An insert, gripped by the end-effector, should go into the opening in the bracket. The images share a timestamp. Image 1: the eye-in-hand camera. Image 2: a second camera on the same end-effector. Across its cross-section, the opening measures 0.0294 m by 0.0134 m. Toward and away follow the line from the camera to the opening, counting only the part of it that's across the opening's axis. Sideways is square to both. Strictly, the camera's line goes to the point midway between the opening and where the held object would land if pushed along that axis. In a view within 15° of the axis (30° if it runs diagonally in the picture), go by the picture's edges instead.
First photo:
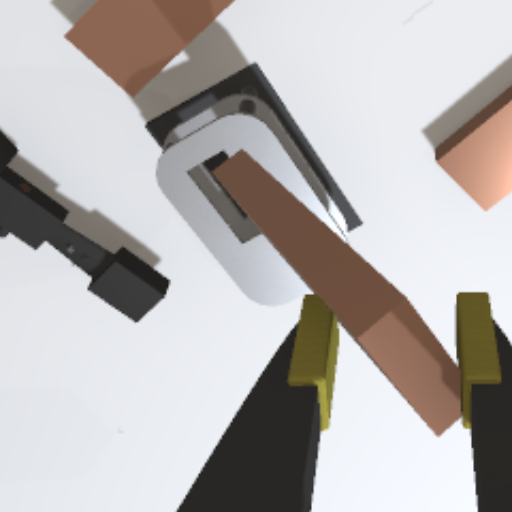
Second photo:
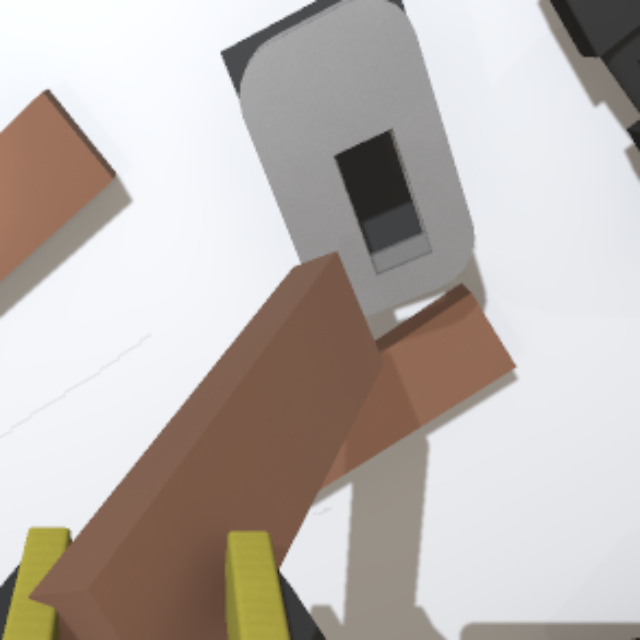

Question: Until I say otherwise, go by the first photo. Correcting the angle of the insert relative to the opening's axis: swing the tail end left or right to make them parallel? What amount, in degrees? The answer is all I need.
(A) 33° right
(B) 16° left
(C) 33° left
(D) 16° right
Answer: B

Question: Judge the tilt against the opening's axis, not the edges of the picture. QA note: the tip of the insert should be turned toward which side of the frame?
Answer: Right

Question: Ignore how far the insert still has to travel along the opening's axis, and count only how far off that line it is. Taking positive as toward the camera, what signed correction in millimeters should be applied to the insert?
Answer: -16.9 mm

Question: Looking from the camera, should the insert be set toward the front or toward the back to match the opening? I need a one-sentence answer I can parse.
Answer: It should be set toward the back.

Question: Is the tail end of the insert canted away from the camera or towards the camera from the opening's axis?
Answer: Towards

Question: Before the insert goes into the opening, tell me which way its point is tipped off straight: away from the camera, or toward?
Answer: Away

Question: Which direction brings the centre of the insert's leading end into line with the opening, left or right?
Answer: Left

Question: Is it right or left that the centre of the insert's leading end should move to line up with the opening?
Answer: Left

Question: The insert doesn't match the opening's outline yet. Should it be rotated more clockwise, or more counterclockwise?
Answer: It should be rotated more clockwise.

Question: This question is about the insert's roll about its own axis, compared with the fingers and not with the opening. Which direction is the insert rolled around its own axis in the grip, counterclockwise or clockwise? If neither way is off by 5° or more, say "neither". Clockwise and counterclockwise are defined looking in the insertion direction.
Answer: Counterclockwise
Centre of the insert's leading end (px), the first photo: (256, 197)
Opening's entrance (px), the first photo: (233, 198)
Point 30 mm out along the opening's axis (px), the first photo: (227, 247)
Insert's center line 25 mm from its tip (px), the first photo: (284, 226)
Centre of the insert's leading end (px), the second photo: (339, 315)
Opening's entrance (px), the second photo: (384, 205)
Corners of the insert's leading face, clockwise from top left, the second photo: (293, 266), (337, 250), (384, 363), (341, 375)
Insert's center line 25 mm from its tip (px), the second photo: (301, 374)
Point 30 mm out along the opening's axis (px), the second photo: (398, 241)
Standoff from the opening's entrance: 31.6 mm
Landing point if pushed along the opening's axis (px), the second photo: (332, 269)
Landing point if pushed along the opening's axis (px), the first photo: (259, 150)

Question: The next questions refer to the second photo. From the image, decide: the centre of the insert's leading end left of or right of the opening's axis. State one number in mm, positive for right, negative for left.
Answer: -14.7

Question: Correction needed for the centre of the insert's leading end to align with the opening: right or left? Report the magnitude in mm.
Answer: Right, 14.7 mm

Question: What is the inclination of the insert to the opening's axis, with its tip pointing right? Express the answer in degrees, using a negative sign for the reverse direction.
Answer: 19

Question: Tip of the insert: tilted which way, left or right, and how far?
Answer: 19° to the right
